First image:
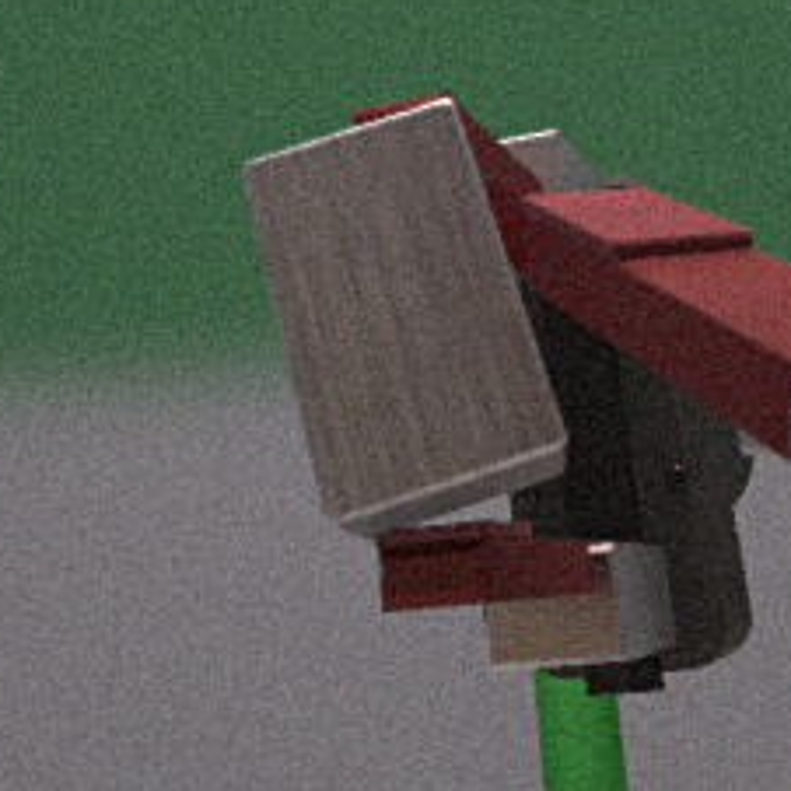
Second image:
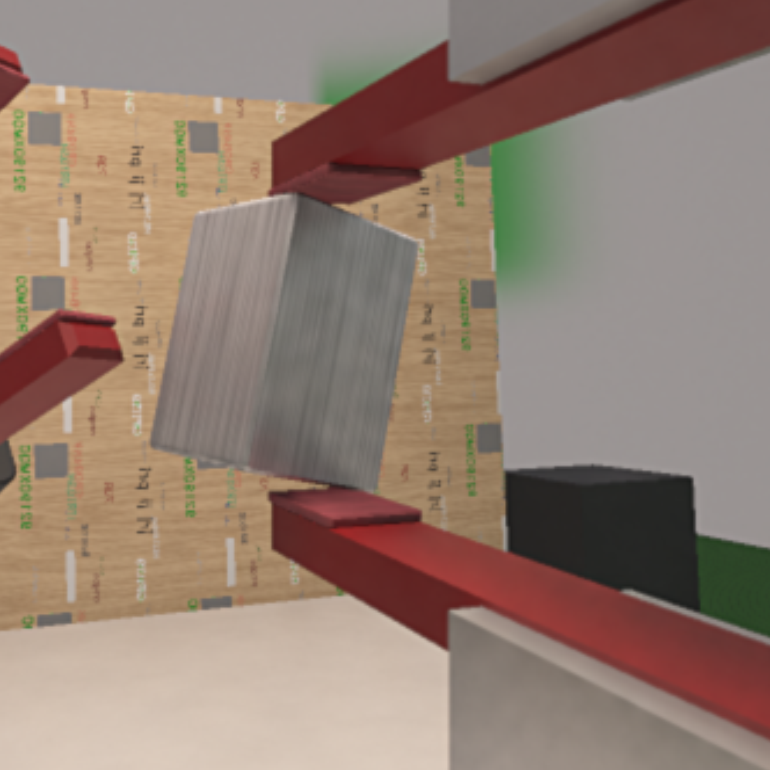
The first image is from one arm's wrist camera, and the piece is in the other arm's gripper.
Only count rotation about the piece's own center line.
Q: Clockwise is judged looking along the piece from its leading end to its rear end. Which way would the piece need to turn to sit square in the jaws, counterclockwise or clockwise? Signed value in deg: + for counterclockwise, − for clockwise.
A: -12
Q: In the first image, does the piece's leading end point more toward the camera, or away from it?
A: toward
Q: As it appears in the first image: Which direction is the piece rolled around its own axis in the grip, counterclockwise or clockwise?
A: counterclockwise
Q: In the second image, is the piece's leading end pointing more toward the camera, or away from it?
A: away
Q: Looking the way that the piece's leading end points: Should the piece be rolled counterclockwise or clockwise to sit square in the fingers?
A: counterclockwise
